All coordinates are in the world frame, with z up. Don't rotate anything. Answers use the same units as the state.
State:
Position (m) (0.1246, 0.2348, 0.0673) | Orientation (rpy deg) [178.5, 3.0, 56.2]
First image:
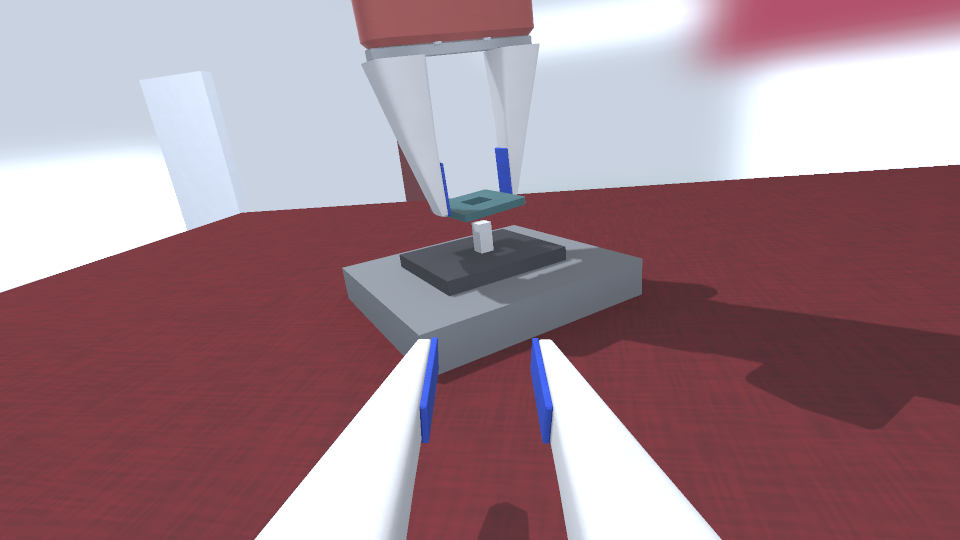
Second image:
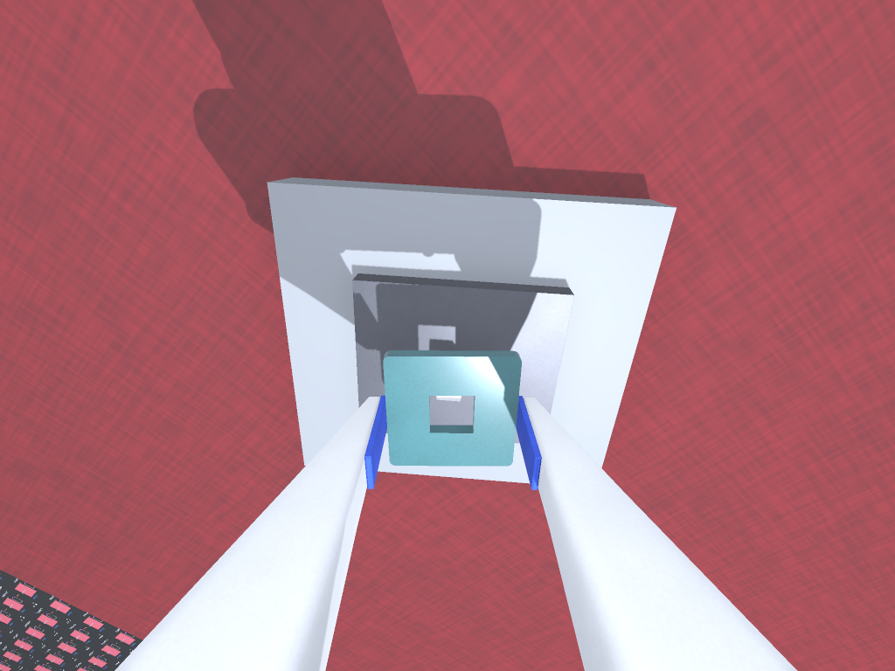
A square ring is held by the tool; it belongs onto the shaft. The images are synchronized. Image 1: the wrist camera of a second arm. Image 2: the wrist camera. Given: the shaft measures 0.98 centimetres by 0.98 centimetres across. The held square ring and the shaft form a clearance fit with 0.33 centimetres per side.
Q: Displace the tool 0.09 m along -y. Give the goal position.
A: (0.1246, 0.1448, 0.0673)
